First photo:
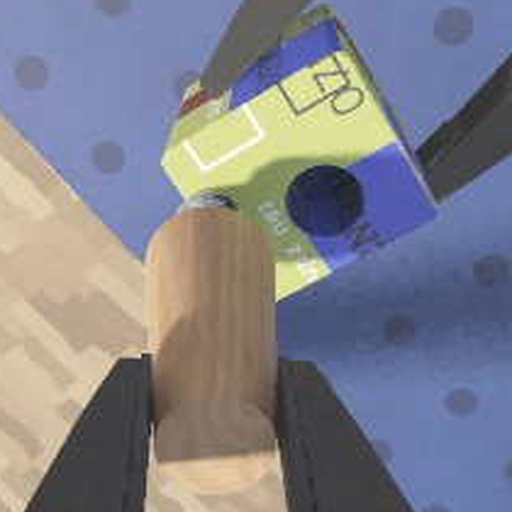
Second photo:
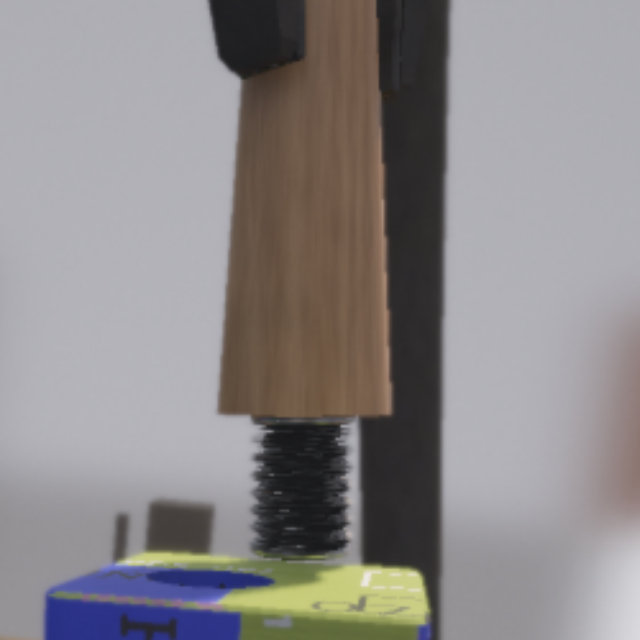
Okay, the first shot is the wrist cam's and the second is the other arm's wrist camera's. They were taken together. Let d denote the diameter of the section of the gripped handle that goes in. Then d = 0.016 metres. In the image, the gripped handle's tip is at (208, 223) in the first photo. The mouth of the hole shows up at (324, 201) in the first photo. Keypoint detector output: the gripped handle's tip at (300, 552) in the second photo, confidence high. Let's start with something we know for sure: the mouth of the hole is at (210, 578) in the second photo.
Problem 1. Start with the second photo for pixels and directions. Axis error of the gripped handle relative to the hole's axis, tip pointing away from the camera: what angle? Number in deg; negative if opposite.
+4.1

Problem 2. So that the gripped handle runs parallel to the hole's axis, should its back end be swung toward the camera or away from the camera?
away

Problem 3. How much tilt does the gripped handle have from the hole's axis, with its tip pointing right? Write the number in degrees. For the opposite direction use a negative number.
+2.5

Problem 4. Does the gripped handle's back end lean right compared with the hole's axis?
no

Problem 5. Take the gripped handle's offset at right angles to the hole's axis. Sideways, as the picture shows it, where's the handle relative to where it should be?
Too far right

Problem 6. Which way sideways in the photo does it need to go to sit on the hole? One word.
left

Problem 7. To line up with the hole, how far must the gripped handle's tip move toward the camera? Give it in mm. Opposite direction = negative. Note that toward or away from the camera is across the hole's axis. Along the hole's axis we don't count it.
+21.9

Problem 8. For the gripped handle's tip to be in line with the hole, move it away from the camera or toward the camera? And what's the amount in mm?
toward, 21.9 mm
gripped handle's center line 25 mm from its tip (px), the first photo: (210, 276)
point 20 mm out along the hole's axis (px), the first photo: (329, 242)
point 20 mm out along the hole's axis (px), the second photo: (217, 419)
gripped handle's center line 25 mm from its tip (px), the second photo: (303, 382)
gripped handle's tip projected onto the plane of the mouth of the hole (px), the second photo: (299, 563)
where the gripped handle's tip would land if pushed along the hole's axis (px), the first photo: (209, 220)

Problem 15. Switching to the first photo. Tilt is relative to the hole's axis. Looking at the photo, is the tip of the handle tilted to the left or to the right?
To the left.

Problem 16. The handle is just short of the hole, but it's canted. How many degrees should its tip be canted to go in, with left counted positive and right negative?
-4.8°
